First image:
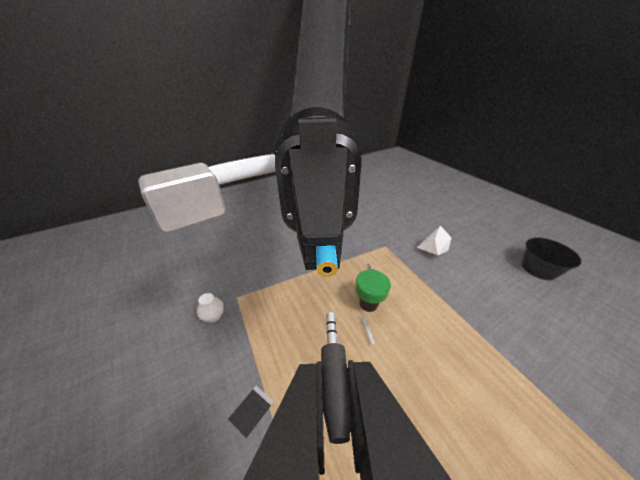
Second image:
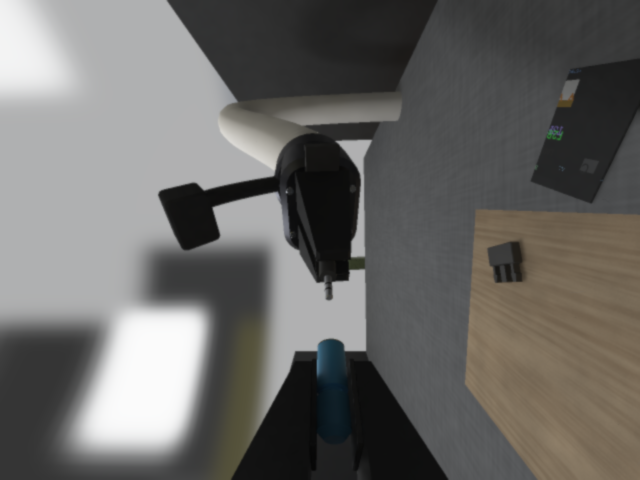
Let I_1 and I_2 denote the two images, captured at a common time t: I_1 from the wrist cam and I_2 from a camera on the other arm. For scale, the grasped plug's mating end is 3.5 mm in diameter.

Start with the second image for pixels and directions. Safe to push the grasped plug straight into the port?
Yes. It's lined up and straight, so guide it straight in.
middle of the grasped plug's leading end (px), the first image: (330, 313)
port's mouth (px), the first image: (327, 269)
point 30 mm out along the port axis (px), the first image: (331, 329)
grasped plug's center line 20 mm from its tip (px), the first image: (334, 368)
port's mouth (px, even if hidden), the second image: (330, 347)
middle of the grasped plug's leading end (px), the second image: (328, 298)
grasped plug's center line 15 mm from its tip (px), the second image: (328, 275)
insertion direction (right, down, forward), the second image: [0.00, 0.54, -0.84]
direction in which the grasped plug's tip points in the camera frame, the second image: [0.00, 0.54, -0.84]
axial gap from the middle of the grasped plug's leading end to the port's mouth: 23.5 mm
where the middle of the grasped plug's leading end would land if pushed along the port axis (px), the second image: (330, 347)
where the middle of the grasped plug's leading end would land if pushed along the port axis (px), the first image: (327, 269)
